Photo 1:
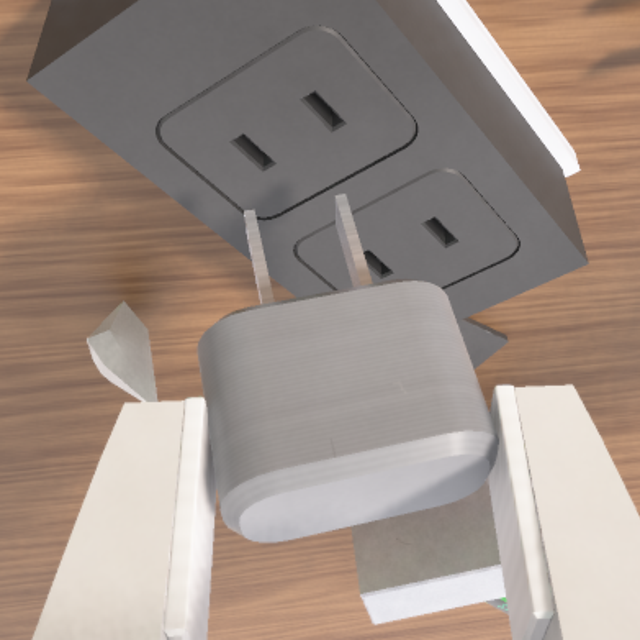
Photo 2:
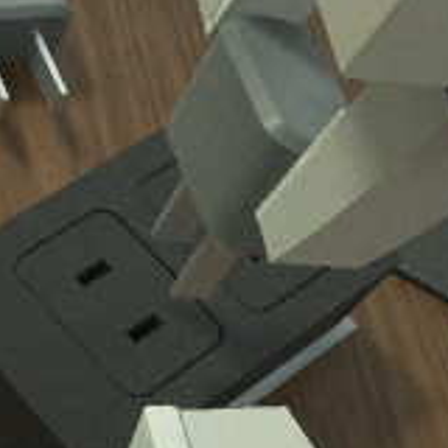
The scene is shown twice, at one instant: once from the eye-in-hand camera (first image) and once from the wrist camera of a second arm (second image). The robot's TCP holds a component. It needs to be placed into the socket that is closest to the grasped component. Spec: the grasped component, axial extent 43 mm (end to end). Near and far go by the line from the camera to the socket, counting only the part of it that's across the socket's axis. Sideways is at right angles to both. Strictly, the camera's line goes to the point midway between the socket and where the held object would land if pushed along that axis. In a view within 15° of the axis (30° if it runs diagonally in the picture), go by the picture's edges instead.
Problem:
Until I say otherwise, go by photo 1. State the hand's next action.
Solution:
Tilt the component's rear end 11° to the left and 3° nearer to the camera, pivoting on its tip. Twist it 35° anticlockwise, as seen from its rear end. Shift the component 1.2 mm to the left and 6.1 mm nearer to the camera. Then slide it straight in.

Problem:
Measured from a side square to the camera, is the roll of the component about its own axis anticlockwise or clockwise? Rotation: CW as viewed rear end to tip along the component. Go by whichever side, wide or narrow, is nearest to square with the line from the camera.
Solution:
Clockwise
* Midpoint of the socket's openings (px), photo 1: (287, 132)
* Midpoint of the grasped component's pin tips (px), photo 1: (295, 215)
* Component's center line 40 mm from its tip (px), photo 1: (361, 477)
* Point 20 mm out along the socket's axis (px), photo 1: (286, 236)
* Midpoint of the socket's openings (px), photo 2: (119, 300)
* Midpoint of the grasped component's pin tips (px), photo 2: (177, 267)
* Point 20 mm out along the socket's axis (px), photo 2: (167, 237)
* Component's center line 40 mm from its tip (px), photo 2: (289, 90)
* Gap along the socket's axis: 10.3 mm
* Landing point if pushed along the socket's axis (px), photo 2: (152, 298)
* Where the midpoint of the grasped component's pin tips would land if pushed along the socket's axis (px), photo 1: (295, 164)

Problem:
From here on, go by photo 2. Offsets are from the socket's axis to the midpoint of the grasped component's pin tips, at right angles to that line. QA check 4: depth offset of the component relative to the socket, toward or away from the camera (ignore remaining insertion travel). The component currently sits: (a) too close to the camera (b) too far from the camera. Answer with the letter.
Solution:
b

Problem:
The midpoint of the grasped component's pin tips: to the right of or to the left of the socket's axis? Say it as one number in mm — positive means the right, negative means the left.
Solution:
4.1

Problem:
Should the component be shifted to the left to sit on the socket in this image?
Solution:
Yes
